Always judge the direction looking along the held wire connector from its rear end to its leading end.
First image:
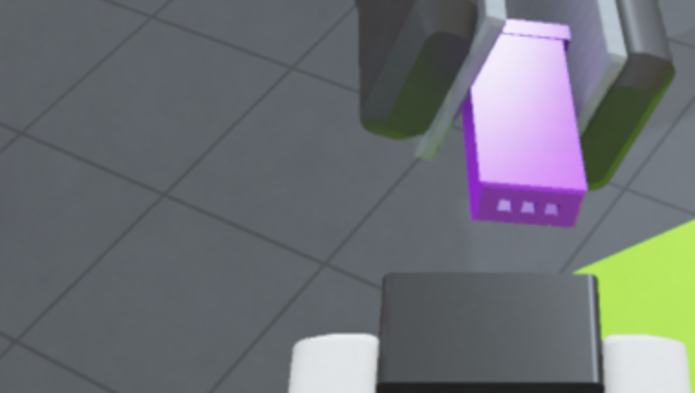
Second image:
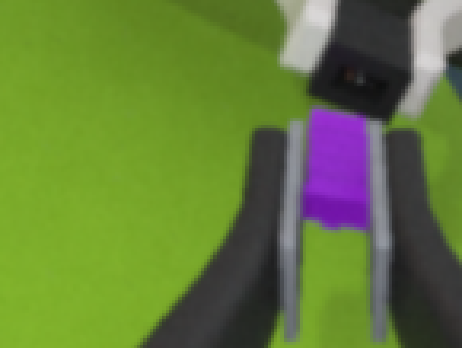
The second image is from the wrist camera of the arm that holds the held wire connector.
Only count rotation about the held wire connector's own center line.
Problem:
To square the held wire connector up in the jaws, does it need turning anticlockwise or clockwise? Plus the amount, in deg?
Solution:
anticlockwise, 13°
